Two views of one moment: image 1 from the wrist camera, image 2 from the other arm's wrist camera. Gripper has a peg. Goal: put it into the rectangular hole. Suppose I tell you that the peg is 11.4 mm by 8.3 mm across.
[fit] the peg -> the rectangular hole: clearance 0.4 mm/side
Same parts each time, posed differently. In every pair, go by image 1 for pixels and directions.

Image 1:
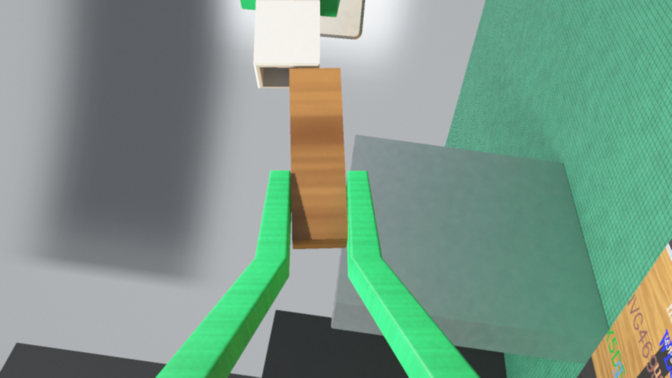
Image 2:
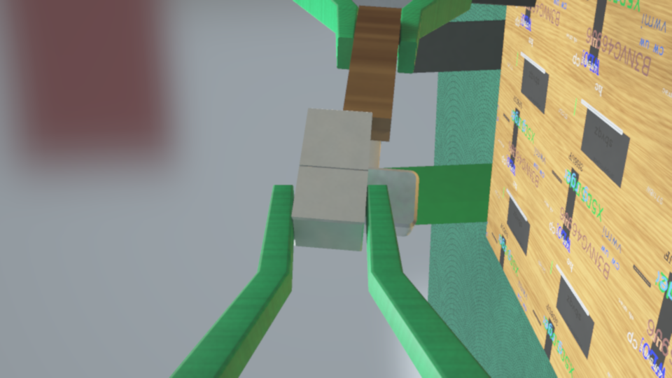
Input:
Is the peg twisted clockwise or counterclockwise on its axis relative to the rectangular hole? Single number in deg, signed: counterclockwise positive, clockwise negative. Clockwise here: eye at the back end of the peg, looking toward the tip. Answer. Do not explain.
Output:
-1

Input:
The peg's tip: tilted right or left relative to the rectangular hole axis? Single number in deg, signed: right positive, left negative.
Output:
-2

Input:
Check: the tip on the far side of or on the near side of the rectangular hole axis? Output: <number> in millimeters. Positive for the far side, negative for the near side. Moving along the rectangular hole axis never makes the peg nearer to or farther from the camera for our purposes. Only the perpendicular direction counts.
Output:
-0.9

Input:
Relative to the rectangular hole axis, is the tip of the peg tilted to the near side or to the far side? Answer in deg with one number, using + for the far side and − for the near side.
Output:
0

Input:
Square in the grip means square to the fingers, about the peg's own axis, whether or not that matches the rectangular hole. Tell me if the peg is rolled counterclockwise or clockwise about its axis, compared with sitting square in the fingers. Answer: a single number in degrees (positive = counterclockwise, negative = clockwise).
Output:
-1

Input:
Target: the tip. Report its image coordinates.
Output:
(314, 77)

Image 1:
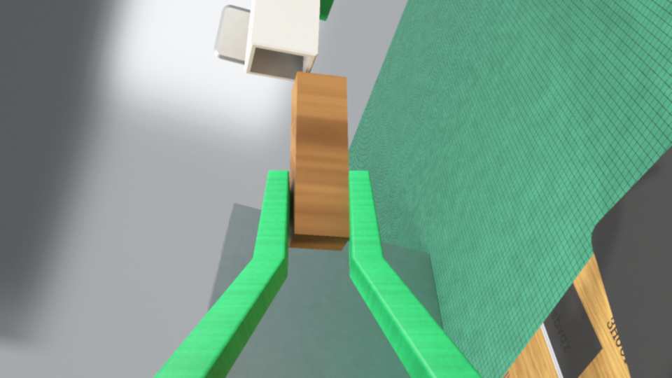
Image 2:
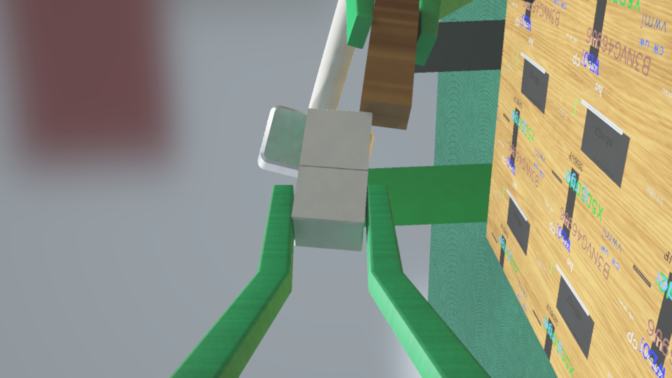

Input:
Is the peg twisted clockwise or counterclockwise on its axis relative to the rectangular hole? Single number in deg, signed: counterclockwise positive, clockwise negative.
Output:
3

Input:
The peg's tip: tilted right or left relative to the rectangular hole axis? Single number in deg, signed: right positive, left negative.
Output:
-2

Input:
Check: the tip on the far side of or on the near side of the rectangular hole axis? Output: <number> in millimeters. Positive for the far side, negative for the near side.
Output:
6.0

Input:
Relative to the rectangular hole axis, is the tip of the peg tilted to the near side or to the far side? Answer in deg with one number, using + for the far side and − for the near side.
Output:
-1

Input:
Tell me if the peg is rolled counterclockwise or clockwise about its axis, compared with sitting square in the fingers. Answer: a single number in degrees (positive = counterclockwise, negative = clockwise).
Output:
-11

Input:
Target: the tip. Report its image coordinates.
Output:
(318, 84)

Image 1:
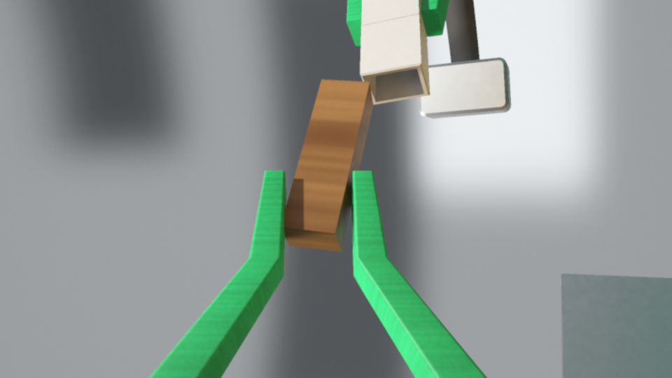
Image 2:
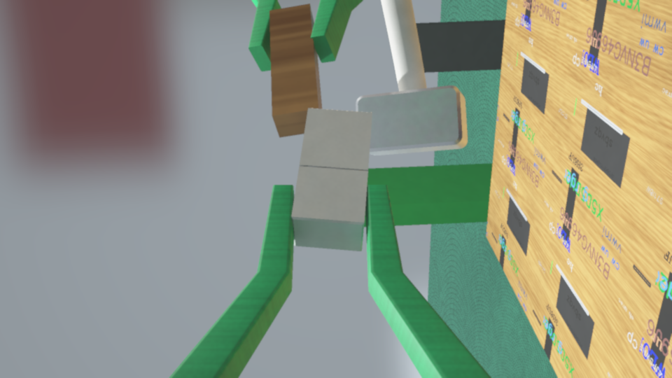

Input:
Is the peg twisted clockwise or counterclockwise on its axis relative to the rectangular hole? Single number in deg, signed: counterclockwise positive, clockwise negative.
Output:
-9

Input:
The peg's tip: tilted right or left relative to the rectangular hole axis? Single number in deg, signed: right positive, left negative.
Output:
9

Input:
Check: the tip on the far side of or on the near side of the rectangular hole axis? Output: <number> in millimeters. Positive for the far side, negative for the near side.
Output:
-1.9

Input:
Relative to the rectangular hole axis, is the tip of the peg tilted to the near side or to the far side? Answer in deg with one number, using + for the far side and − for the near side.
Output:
-2

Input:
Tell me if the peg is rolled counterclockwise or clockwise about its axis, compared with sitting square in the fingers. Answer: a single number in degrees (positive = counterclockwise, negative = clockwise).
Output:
10

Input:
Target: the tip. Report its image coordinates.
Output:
(347, 92)

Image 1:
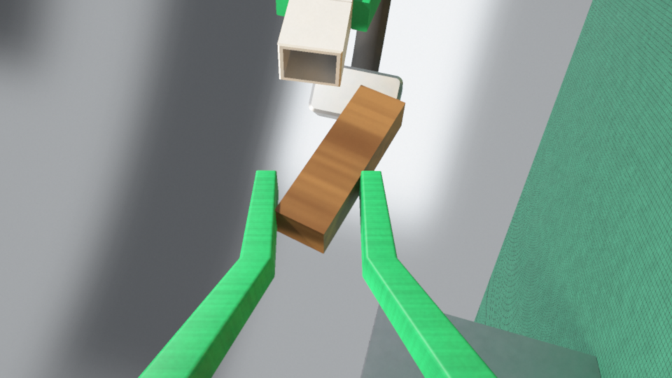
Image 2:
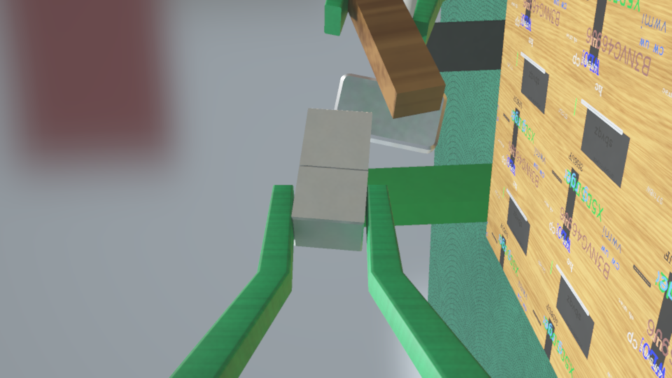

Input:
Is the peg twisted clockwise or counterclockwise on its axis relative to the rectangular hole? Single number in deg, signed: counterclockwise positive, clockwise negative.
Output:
1

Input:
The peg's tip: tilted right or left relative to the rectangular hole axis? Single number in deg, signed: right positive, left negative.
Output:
20

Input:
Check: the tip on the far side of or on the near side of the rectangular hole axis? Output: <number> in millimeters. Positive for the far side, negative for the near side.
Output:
6.4

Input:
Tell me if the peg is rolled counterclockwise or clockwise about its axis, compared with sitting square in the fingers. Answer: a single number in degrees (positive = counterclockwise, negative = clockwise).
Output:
0

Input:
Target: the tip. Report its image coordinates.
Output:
(381, 105)

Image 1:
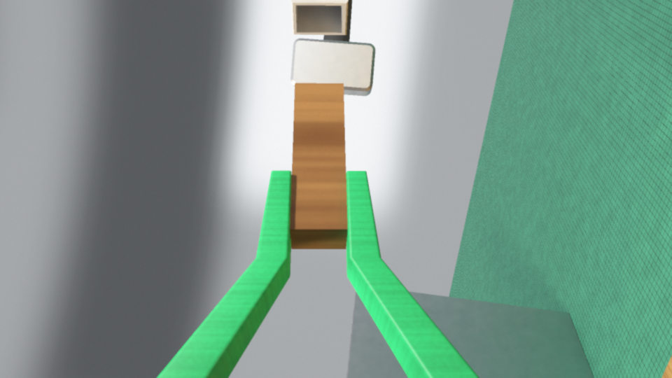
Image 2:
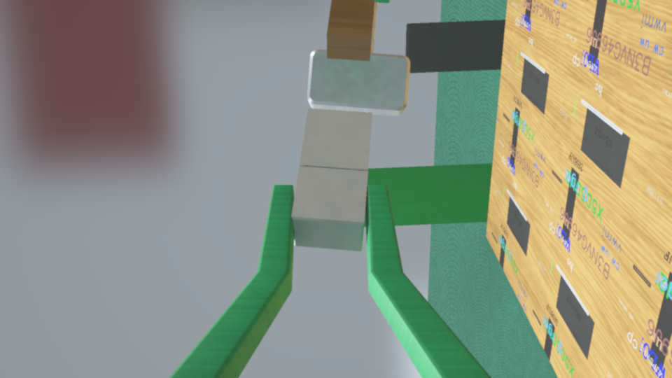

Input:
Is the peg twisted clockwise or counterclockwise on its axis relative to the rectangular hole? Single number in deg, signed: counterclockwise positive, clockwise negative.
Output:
0

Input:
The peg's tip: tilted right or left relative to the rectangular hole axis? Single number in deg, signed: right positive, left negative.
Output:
0

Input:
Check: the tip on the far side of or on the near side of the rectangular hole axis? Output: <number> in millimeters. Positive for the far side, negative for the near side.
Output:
0.0

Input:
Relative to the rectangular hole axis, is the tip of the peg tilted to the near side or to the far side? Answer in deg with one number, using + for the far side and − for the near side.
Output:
0

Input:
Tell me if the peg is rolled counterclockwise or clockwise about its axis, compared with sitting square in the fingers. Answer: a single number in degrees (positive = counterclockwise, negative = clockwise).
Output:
0

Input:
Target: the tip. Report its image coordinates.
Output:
(319, 95)
